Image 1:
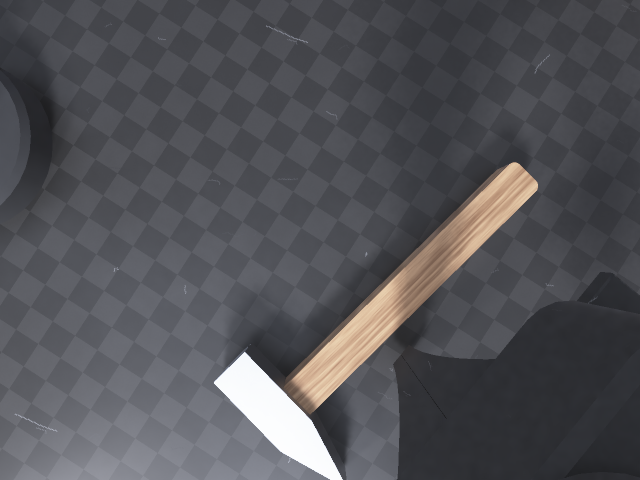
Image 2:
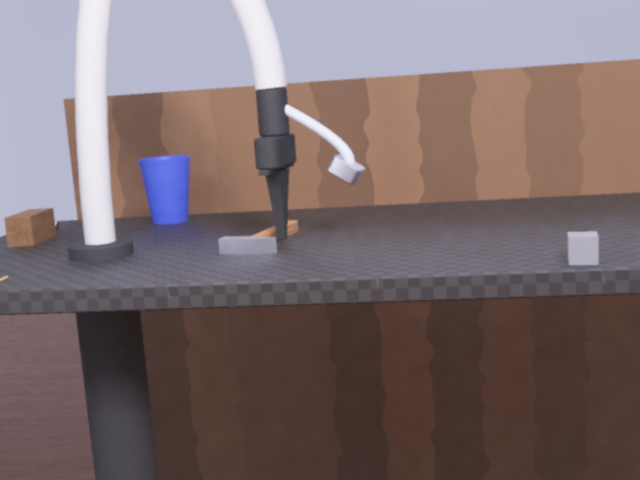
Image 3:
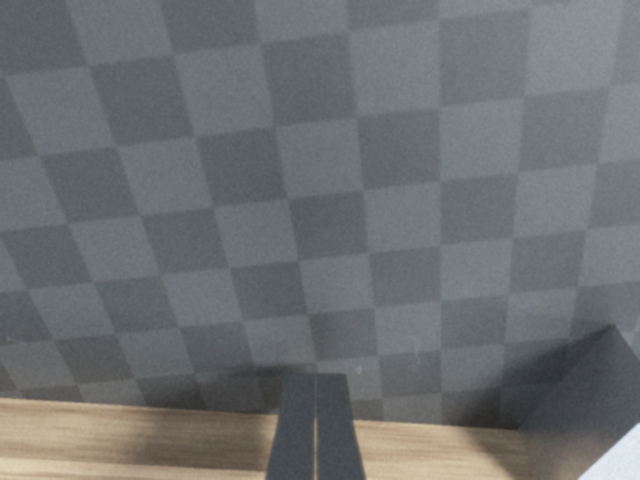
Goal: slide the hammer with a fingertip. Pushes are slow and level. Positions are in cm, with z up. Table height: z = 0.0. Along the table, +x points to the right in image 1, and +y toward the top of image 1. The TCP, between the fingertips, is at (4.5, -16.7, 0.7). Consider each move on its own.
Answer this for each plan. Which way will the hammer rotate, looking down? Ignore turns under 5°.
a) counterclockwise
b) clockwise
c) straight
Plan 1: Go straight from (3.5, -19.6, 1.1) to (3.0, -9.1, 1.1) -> a
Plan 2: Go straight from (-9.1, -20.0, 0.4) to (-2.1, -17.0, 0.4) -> b
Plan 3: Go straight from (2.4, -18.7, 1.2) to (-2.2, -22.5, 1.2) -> b
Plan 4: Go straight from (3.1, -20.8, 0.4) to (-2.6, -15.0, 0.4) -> a
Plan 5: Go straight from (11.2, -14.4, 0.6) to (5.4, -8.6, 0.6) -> a
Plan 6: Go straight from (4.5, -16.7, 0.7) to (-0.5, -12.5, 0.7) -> a
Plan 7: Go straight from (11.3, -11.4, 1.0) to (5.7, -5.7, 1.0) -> a
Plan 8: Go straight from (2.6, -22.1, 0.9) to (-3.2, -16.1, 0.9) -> a
